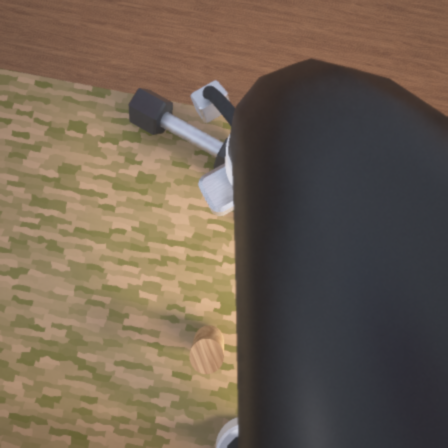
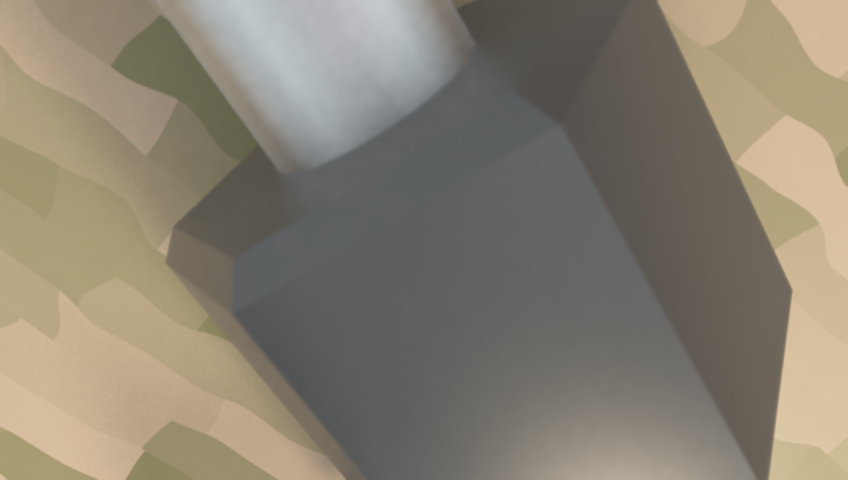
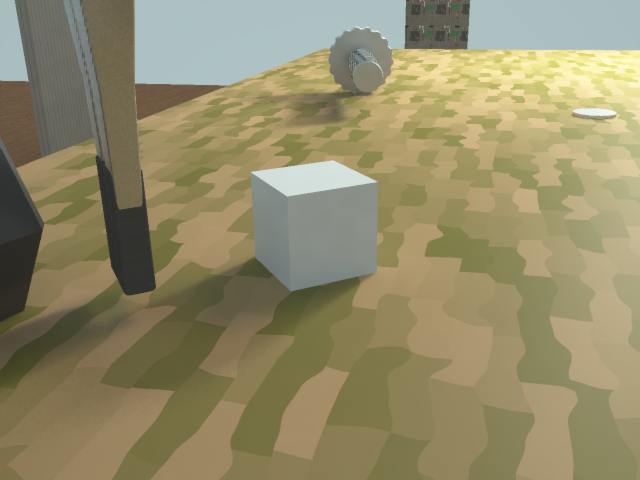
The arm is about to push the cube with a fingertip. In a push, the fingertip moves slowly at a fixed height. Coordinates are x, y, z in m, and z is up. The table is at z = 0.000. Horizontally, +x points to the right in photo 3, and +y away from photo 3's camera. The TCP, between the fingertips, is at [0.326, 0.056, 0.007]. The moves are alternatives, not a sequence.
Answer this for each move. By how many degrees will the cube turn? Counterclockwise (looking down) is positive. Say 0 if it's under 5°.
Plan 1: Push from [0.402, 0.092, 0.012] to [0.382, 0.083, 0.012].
0
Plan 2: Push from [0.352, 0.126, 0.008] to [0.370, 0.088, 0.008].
0
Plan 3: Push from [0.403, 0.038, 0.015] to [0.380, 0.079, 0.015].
28
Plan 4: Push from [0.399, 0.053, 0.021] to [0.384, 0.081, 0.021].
43
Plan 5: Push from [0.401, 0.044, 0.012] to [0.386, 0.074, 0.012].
25
